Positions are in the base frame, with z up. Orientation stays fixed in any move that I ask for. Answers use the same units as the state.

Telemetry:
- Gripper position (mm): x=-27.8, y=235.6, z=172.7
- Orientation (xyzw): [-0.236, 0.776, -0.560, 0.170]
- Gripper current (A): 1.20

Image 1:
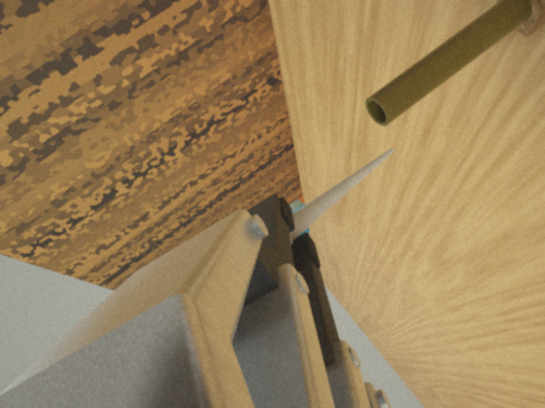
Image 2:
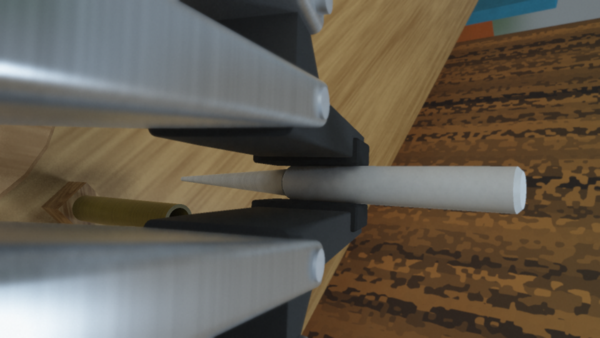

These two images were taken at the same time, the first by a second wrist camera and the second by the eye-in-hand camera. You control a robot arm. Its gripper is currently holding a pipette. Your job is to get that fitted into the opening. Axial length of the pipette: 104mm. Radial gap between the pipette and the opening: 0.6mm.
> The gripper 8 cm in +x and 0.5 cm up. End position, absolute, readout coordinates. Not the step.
x=52.2, y=235.6, z=177.7
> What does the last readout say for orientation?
[-0.236, 0.776, -0.560, 0.170]
